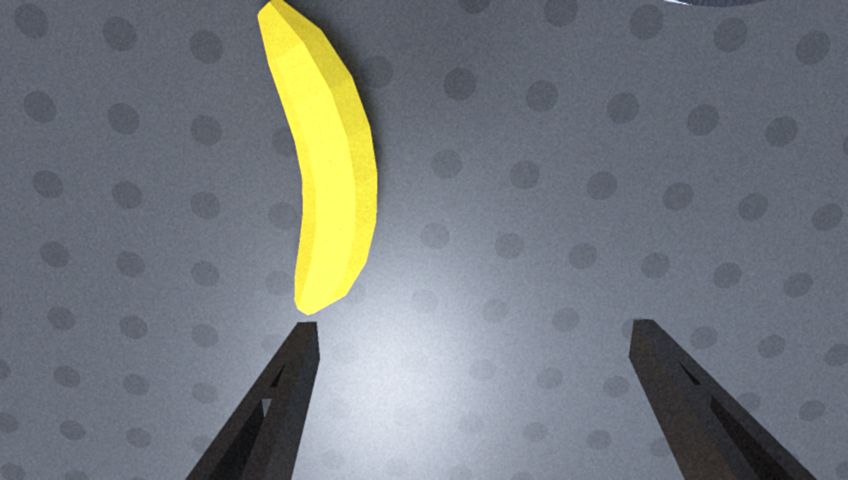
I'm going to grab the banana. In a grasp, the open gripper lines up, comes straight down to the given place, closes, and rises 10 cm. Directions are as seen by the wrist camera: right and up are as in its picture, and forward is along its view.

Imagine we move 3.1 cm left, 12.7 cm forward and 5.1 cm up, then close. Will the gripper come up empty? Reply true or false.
false

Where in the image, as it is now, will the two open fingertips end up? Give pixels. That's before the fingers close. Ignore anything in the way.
(295, 174) and (461, 173)

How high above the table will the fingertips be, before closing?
0.9 cm
